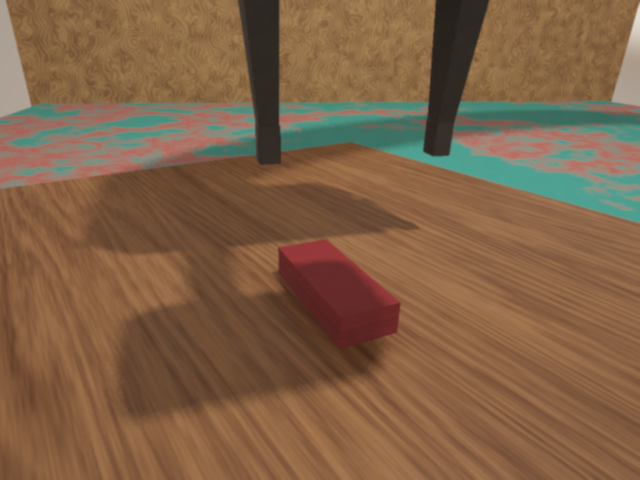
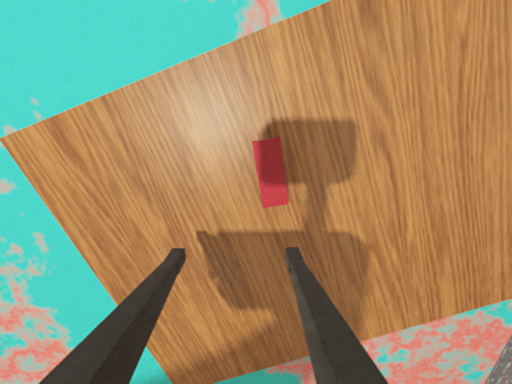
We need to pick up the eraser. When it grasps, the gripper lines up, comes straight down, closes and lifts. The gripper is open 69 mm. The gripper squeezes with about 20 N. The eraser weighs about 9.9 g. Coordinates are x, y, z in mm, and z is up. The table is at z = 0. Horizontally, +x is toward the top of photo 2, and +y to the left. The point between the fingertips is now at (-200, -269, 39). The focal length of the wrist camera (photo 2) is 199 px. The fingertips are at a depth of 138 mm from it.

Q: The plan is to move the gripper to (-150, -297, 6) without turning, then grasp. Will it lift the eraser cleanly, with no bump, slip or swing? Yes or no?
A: Yes

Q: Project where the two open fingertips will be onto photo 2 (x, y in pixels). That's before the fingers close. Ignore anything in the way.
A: (228, 174) and (315, 174)

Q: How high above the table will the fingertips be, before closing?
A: 6 mm

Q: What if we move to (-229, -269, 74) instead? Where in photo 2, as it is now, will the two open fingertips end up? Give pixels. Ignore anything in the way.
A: (170, 336) and (293, 334)

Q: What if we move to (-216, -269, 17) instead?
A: (196, 256) and (280, 255)

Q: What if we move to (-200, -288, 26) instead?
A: (216, 244) and (306, 243)

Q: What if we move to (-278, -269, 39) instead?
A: (195, 339) and (281, 337)

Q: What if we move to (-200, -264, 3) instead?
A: (192, 230) and (271, 229)

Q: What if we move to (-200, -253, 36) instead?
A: (163, 252) and (261, 251)
